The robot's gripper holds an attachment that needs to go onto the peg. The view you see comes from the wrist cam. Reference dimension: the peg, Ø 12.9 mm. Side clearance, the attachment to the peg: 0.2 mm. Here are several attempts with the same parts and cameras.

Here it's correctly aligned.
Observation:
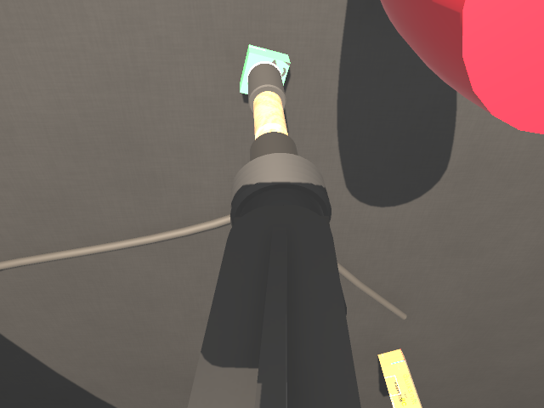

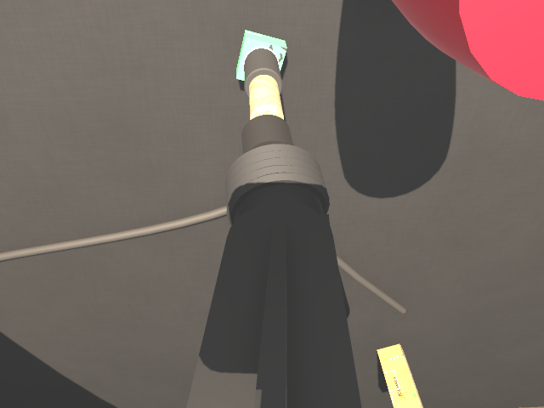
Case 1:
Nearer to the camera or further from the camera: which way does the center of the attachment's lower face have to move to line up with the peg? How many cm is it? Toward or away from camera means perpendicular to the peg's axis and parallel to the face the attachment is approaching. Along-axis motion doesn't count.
further, 0.13 cm

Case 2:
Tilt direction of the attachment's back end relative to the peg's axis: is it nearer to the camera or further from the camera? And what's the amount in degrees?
further, 8°
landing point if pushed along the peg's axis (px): [264, 119]
